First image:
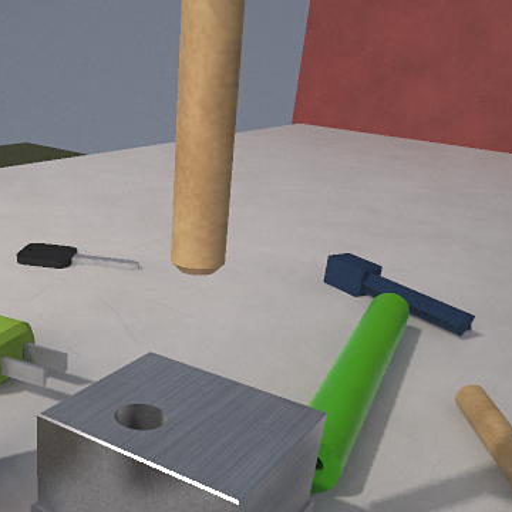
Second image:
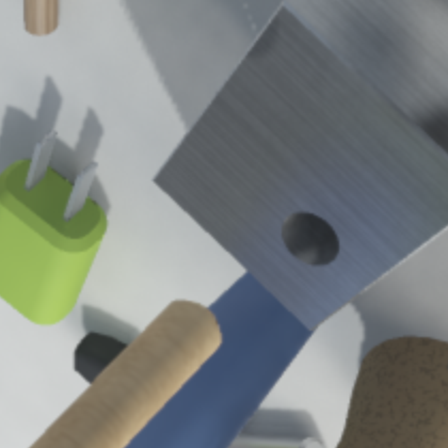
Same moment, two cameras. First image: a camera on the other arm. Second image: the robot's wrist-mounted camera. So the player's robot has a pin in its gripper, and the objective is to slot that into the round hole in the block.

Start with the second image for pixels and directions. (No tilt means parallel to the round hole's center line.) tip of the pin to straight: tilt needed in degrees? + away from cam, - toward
+2.8°
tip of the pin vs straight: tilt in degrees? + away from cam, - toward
-2.8°
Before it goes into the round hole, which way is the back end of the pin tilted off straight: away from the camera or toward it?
The back end is tilted 2.8° away from the camera.
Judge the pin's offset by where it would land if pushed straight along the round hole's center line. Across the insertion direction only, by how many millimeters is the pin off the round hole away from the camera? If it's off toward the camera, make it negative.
-7.2 mm
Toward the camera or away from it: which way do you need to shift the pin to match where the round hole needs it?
Away
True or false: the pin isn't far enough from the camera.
True
